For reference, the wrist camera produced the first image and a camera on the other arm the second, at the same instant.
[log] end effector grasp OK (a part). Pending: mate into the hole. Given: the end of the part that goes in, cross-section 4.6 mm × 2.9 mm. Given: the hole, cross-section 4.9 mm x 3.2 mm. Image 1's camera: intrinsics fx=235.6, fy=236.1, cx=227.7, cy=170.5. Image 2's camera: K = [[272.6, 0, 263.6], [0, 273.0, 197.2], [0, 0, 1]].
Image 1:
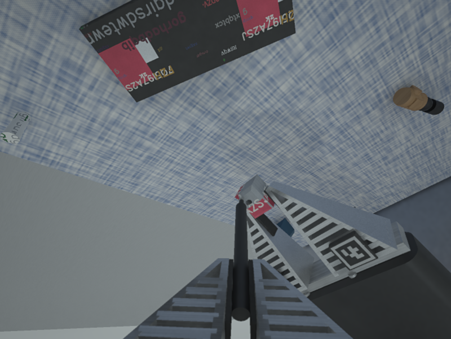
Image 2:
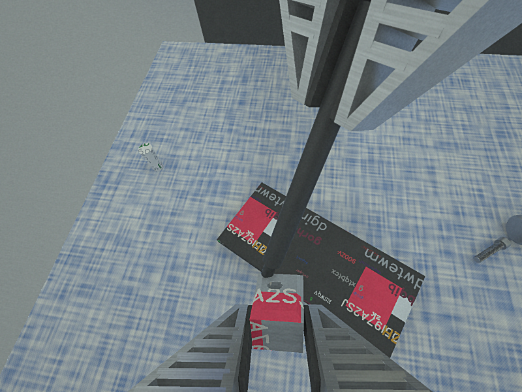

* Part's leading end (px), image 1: (241, 202)
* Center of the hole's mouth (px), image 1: (248, 202)
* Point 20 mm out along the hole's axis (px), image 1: (239, 222)
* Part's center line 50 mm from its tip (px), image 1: (240, 255)
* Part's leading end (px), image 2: (267, 274)
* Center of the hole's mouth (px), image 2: (274, 285)
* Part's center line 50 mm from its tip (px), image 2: (320, 142)
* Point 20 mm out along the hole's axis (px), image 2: (272, 235)
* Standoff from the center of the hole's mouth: 1.6 mm
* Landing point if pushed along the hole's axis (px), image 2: (267, 277)
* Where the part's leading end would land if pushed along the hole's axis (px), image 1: (241, 200)
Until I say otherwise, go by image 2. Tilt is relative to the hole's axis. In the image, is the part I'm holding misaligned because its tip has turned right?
No
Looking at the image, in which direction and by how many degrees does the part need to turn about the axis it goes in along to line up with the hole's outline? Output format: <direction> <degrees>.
clockwise 31
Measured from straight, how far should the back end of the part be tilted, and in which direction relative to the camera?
8°, away from the camera
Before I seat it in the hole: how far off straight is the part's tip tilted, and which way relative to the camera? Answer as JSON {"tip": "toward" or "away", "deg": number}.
{"tip": "away", "deg": 8}
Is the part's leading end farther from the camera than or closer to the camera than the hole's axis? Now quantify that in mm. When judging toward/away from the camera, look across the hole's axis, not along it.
Farther, 3.7 mm
